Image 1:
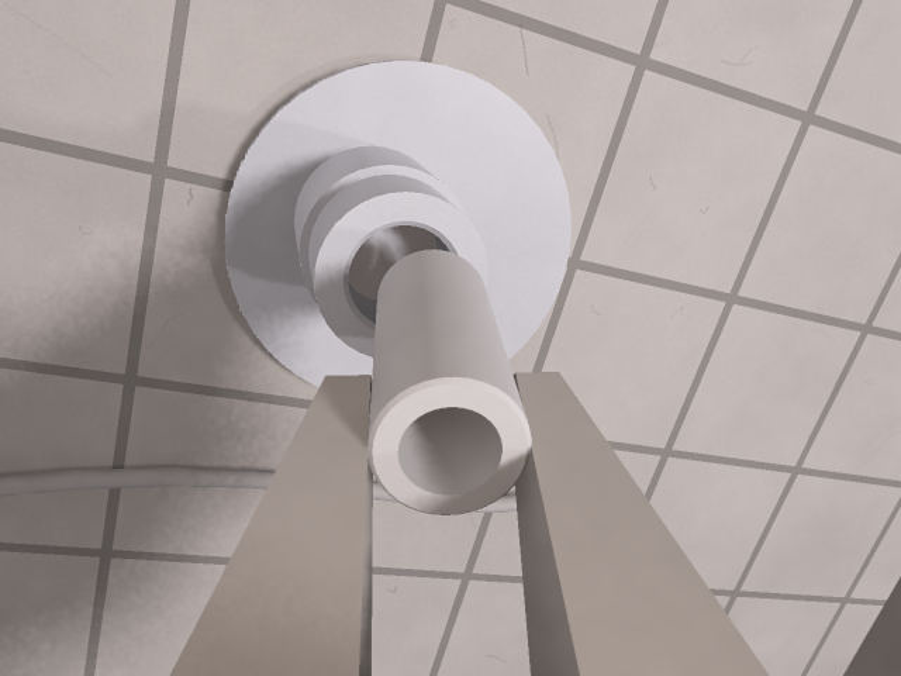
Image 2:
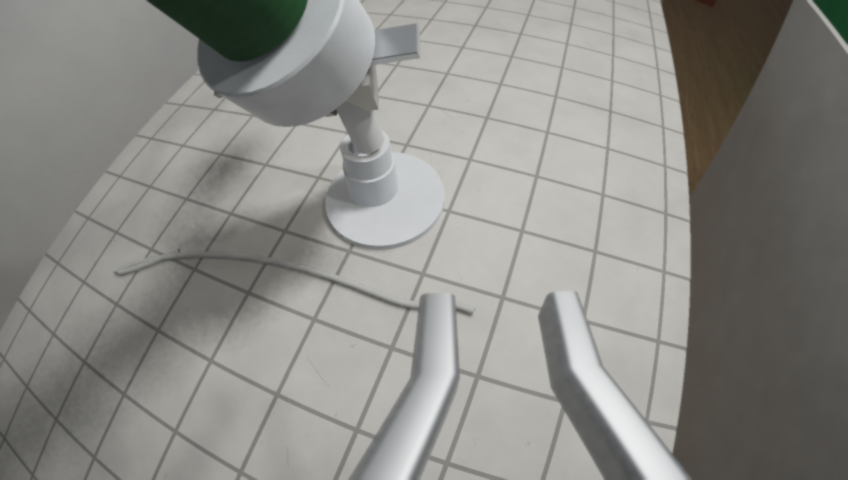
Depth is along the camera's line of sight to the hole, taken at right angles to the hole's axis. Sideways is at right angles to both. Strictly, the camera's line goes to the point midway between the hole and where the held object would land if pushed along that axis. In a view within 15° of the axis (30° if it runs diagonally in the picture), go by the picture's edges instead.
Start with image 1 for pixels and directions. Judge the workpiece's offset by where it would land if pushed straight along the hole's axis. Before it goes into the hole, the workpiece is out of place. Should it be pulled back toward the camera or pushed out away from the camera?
Pulled back

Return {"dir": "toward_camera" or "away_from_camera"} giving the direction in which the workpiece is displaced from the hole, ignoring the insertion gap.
{"dir": "away_from_camera"}

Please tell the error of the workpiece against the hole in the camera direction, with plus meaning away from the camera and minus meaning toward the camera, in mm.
+5 mm

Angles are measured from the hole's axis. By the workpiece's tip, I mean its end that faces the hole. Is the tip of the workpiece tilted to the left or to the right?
The tip is tilted to the right.

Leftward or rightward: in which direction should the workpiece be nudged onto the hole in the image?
Leftward
